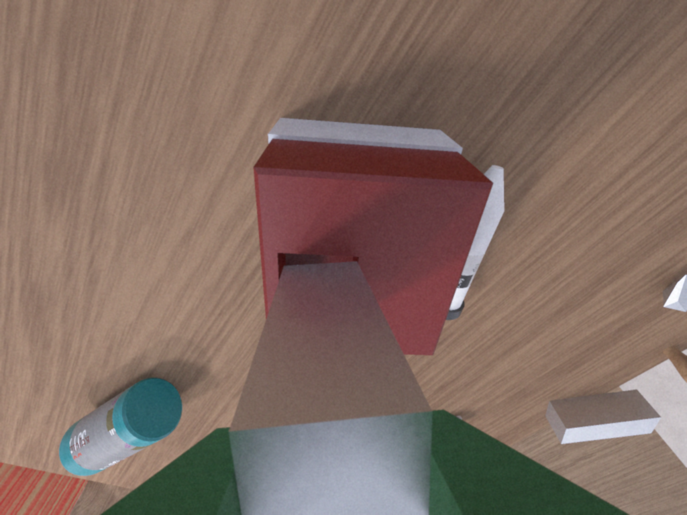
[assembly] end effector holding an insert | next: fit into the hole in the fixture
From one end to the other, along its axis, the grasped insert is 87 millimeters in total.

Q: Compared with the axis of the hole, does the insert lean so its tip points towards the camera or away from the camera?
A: away
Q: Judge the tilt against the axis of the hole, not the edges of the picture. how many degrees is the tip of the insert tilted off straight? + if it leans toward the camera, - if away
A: -20°
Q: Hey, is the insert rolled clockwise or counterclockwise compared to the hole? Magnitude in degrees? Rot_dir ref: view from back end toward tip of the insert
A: counterclockwise, 6 degrees
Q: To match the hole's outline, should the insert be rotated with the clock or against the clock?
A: with
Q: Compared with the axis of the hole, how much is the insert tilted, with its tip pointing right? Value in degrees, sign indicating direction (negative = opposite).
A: -2
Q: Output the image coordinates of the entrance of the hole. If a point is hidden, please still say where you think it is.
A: (317, 286)
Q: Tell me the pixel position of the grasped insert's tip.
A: (322, 297)
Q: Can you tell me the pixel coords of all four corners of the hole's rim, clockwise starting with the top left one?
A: (277, 252), (359, 256), (351, 315), (280, 312)
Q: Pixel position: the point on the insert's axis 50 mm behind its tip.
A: (327, 365)
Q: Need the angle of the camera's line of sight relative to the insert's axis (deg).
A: 21 degrees
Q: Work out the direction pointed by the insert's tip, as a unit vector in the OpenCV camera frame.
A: [-0.09, -0.25, 0.97]
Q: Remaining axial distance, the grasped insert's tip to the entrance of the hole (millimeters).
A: 7 mm
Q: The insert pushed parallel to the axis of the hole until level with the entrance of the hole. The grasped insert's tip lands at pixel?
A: (323, 286)
